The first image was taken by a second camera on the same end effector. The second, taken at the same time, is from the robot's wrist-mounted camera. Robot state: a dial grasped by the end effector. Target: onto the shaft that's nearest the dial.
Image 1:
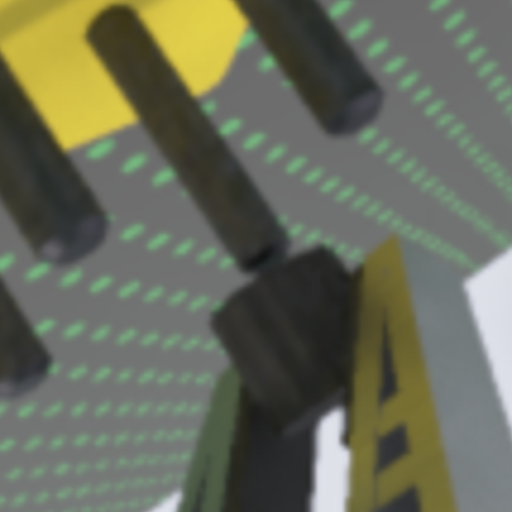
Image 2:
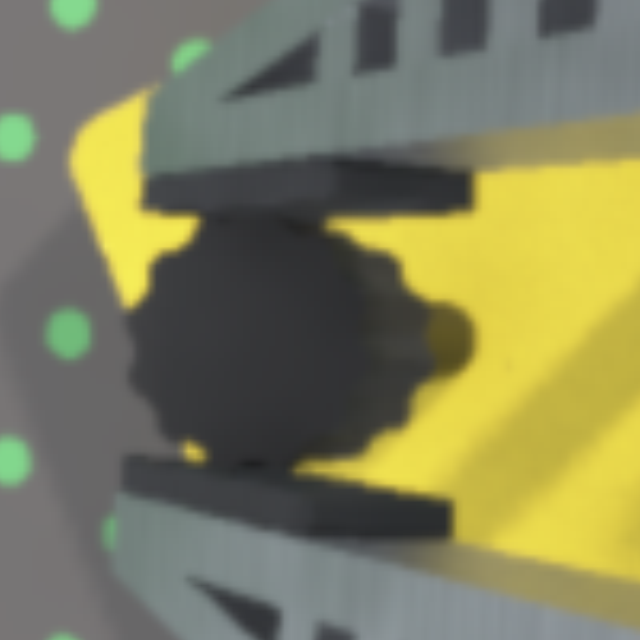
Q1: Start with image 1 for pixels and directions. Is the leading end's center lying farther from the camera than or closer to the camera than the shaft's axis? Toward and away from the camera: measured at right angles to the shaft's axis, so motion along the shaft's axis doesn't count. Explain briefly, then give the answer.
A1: Image 1: leading end at (270, 284), shaft at (271, 263)
Image 2: leading end at (319, 346), shaft at (307, 353)
Let g be the gap along the axis, d the offset away from image 1's camera, and s the offset to the right in image 1
s ≈ -1.3 mm
In image 1 it looks 1.7 mm out along the axis: 0.97 g + 0.24 d = 1.7
In image 2 it looks -0.3 mm across the axis (down is positive): -0.7 d + 0.71 s = -0.3
Solving: g = 2.0 mm, d = -0.9 mm
Answer: closer
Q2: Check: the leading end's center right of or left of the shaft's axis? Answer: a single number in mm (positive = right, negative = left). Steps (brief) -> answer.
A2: Leading end at (270, 284), shaft at (271, 263)
Gap along the axis ≈ 2.0 mm
Pushed straight on, it lands at (259, 268)
Its miss has a component of 13.0 px left
Scale that way ≈ 10.04 px/mm
Offset = 13.0 / 10.04 = 1.3 mm
Answer: -1.3
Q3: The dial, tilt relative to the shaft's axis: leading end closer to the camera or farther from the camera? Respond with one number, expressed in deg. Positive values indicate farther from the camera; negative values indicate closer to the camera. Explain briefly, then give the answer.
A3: If it were straight, the dial would be seen about 77° from end-on
It's seen about 79° from end-on
Its tail end leans 79 - 77 = 2° farther from the camera, so its leading end points closer to the camera
Answer: -2
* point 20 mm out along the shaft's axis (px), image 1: (383, 427)
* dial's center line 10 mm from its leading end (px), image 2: (264, 342)
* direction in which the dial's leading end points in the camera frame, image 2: [0.46, 0.03, 0.89]
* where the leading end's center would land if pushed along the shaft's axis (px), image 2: (329, 345)
